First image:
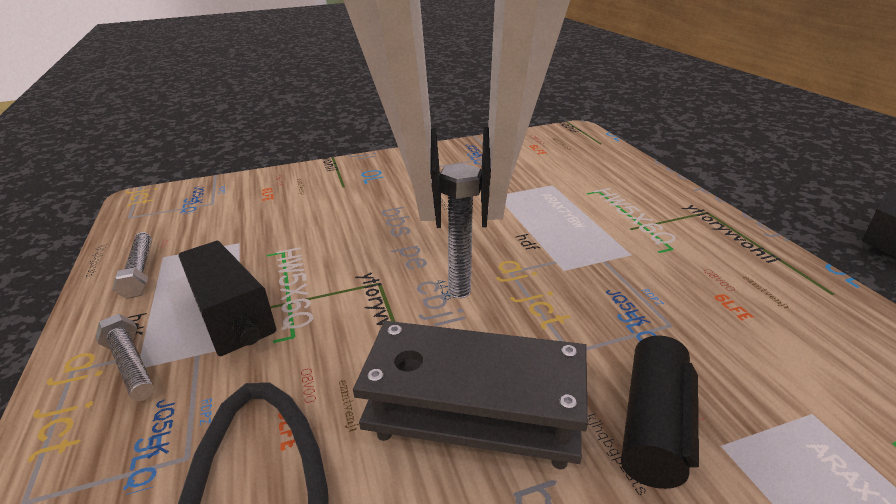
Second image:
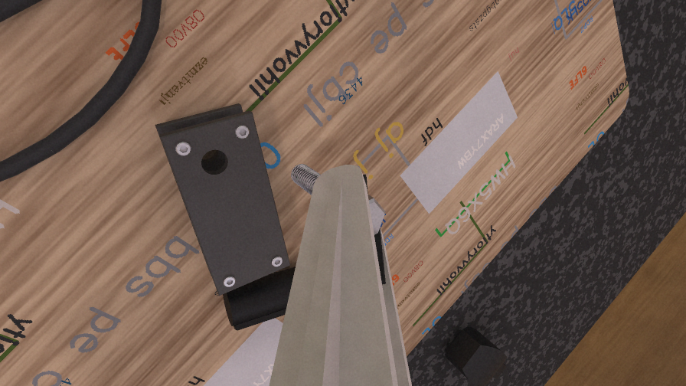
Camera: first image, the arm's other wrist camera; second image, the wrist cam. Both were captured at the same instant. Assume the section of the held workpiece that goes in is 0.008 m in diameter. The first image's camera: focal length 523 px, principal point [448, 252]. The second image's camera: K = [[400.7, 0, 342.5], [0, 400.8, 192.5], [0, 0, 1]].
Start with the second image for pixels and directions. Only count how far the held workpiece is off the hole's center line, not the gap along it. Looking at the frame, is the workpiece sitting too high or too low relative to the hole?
Too low
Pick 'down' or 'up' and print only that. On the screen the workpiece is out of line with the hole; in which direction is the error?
down
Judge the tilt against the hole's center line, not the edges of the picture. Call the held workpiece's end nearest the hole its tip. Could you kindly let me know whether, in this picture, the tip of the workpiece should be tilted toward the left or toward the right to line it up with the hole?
The tip should be tilted toward the right.
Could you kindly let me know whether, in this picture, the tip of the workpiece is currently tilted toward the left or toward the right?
The tip is tilted toward the left.
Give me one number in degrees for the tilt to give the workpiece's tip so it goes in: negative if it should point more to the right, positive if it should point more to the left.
-3°
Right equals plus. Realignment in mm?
-29.0 mm
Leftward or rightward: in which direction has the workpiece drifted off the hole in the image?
Rightward
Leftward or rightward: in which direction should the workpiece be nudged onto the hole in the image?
Leftward
